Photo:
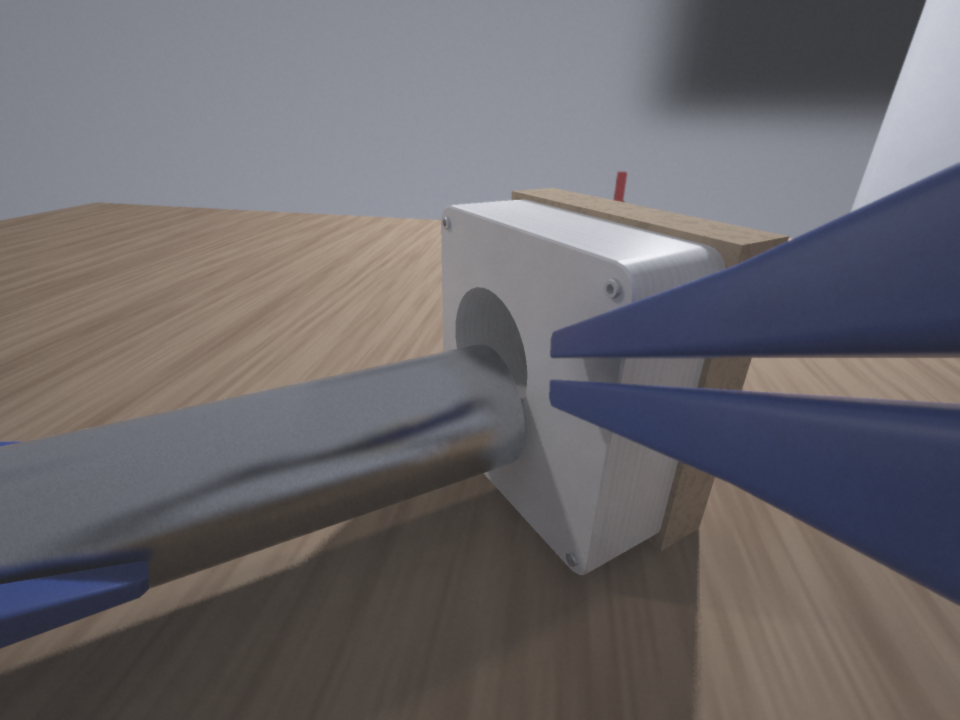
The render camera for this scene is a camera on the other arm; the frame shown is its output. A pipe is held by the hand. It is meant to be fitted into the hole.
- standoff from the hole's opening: 1.2 mm
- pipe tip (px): [491, 404]
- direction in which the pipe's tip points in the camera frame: [0.88, -0.20, 0.43]
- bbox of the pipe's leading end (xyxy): [463, 344, 524, 464]

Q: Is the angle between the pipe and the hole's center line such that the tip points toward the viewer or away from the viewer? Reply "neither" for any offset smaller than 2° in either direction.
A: toward

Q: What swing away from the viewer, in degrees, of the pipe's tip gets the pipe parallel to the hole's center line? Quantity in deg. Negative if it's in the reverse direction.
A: 2.5

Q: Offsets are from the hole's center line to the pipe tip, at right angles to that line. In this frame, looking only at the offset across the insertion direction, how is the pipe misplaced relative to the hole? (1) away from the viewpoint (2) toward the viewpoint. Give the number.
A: 1
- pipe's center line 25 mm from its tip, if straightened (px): [420, 426]
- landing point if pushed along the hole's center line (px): [494, 403]
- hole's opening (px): [487, 354]
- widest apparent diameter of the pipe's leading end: 123 px
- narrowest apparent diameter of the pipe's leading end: 53 px

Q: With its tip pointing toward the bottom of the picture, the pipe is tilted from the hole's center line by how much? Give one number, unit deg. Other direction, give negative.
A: 1.6

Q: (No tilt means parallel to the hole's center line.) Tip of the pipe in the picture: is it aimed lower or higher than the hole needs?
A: lower
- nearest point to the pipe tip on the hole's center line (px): [484, 354]
